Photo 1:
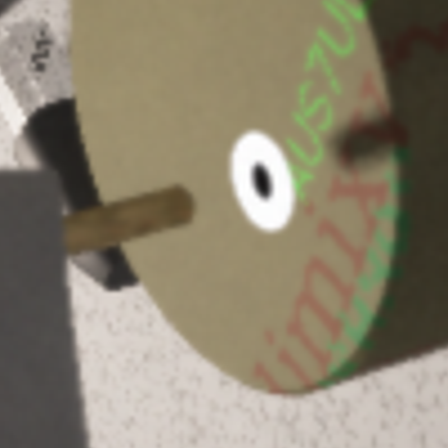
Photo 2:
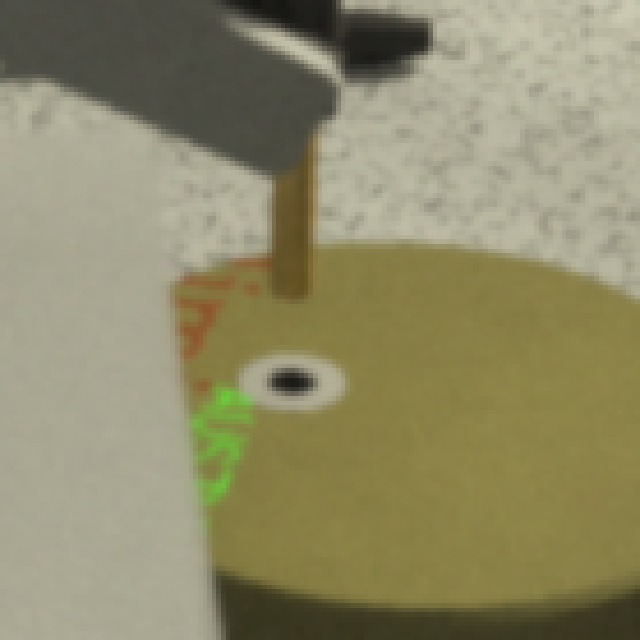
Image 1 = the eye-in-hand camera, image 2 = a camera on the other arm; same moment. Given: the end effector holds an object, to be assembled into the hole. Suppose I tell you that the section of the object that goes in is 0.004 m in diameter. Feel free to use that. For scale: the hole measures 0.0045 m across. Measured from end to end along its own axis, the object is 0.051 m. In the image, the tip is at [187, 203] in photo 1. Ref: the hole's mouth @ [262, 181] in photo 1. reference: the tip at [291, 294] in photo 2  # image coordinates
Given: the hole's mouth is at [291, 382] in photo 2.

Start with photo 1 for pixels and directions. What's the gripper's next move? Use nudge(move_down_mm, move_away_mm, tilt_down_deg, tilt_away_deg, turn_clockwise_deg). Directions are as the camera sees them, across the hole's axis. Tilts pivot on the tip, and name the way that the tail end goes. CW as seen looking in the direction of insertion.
nudge(-0.1, 0.2, 0, 0, 0)
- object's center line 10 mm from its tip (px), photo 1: [99, 227]
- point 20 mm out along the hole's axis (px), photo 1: [89, 228]
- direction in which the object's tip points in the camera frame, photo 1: [0.89, -0.24, 0.40]
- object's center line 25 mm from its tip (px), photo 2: [298, 31]
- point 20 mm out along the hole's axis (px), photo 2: [297, 183]
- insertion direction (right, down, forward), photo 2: [0.02, 0.86, 0.50]
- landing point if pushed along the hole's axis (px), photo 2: [289, 382]
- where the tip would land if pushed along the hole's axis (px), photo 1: [263, 182]
